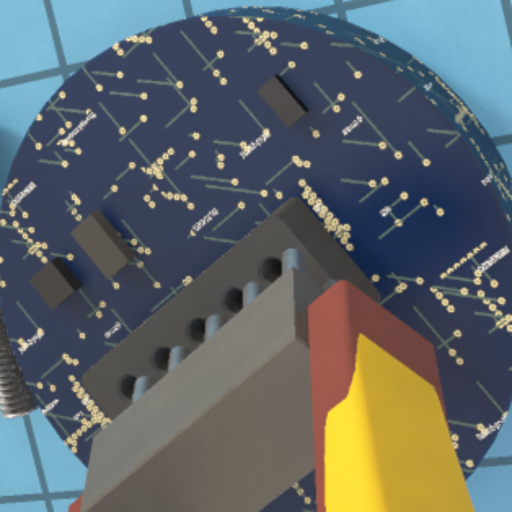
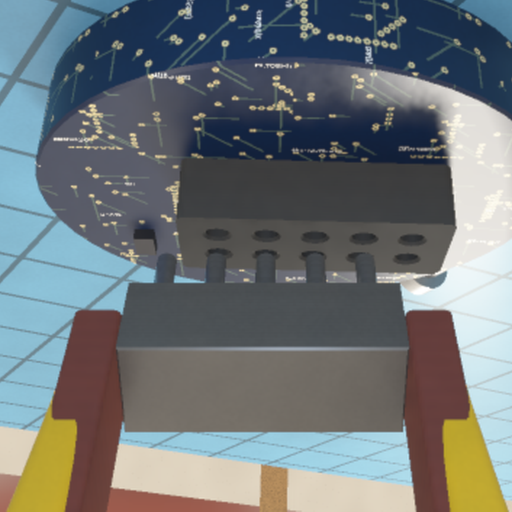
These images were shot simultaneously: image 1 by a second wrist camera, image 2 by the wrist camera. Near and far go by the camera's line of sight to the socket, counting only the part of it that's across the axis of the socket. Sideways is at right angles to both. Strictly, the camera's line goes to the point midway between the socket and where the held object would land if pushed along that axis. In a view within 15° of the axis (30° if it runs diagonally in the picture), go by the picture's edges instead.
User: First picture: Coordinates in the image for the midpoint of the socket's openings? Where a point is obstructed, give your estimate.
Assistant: (216, 352)
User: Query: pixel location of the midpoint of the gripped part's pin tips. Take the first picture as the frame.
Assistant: (237, 337)
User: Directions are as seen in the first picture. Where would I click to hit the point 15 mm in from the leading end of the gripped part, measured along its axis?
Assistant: (234, 416)
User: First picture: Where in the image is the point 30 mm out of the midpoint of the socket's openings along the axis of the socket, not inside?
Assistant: (131, 447)
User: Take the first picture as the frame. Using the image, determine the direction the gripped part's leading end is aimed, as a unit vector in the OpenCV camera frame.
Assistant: [0.00, -0.45, 0.90]
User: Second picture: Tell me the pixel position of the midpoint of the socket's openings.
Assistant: (313, 247)
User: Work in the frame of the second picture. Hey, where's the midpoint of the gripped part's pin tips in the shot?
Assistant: (266, 279)
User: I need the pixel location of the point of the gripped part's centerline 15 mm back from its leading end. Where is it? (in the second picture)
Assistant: (264, 350)
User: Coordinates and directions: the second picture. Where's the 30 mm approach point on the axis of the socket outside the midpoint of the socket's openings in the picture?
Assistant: (313, 439)
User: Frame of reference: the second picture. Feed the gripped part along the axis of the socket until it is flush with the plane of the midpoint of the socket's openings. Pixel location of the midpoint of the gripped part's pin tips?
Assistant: (267, 246)
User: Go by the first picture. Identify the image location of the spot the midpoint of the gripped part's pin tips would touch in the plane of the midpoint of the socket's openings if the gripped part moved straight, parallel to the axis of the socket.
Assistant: (250, 322)
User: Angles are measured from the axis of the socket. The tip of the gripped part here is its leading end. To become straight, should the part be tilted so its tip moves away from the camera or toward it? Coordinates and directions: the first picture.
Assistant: It should be tilted so its tip moves away from the camera.
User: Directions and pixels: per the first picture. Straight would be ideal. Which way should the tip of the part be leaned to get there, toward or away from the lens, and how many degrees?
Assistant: Away from the lens, 4°
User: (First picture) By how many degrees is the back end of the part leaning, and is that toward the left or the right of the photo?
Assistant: 26°, toward the right.
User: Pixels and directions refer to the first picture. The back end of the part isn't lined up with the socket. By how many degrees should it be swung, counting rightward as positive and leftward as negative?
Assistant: -26°
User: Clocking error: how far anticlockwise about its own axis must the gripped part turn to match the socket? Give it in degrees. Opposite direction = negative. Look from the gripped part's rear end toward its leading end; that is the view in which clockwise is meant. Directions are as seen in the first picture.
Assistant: -2
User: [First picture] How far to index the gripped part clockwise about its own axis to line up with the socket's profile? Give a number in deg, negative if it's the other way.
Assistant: 2
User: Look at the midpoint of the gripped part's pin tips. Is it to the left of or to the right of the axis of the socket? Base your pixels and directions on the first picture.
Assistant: Right
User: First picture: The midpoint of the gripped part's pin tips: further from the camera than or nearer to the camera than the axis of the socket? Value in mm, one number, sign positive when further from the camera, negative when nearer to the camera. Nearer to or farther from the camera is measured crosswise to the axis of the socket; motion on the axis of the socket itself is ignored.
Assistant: -7.7
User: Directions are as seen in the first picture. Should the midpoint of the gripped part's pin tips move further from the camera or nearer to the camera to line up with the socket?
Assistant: Further
